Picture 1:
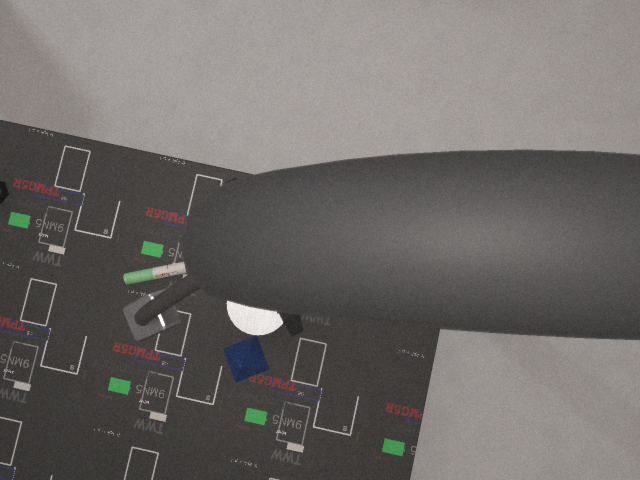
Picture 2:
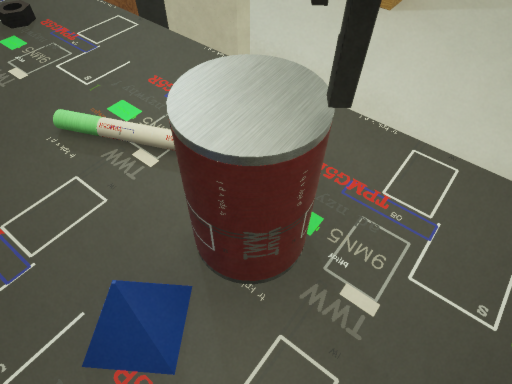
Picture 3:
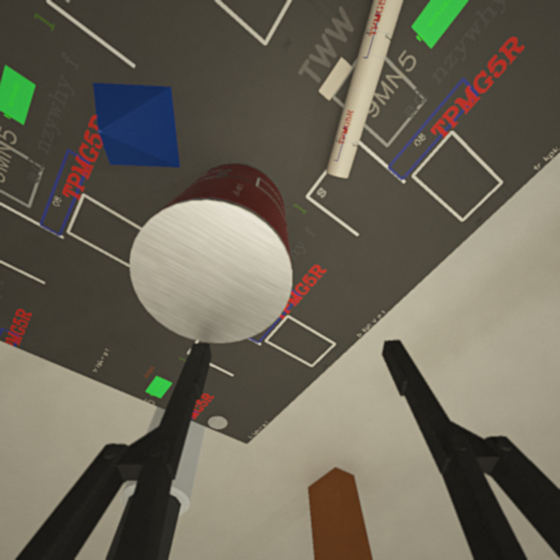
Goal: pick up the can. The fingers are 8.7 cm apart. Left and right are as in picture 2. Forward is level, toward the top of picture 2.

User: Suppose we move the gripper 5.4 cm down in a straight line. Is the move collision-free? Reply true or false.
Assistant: false
